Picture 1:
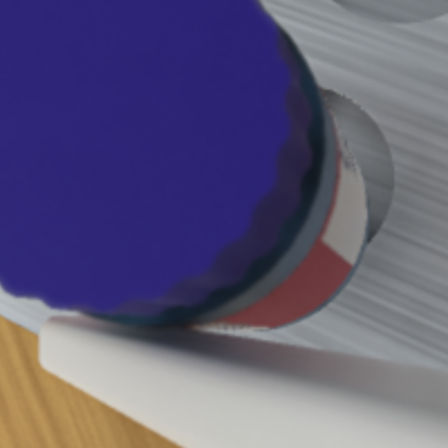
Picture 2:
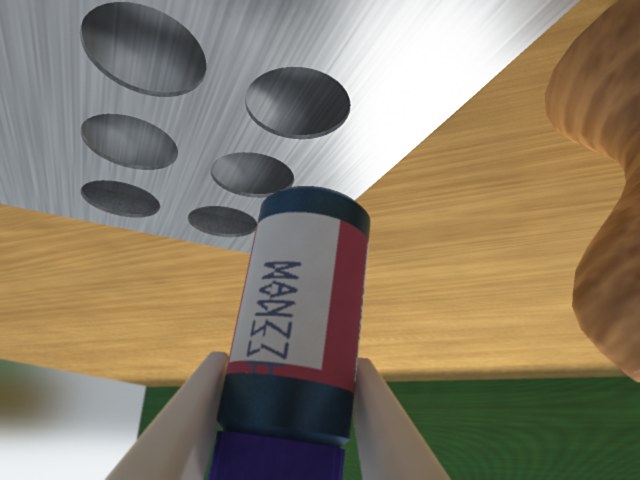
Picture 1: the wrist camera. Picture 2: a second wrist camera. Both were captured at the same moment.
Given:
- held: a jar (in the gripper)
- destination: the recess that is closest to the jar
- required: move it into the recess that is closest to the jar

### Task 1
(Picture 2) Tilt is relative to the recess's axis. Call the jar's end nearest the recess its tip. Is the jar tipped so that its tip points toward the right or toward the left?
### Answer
Its tip points toward the right.

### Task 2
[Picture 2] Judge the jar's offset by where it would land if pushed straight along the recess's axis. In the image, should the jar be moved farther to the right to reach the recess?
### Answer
No
